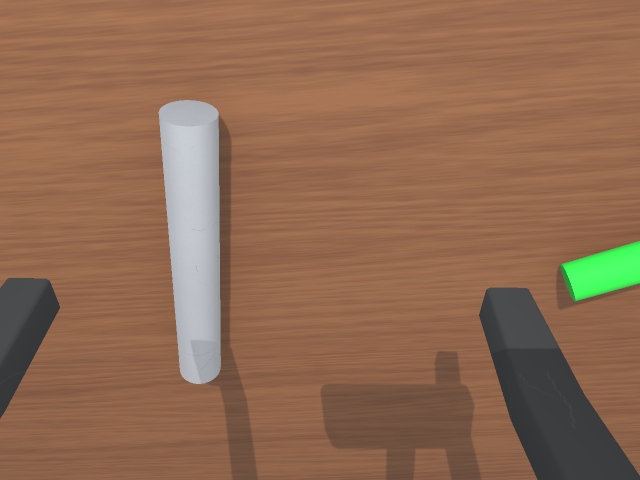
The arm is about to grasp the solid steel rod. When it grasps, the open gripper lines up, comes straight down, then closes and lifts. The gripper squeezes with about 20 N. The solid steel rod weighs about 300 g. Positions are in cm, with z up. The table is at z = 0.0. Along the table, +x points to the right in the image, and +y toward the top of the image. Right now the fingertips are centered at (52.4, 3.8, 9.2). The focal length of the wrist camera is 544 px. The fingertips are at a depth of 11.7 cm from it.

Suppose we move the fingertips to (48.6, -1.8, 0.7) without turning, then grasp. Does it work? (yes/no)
yes

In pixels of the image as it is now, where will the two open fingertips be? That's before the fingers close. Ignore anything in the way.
(86, 247) and (314, 251)

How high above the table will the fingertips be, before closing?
0.7 cm

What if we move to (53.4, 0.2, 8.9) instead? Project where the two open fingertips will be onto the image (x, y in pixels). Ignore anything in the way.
(138, 385) and (490, 391)
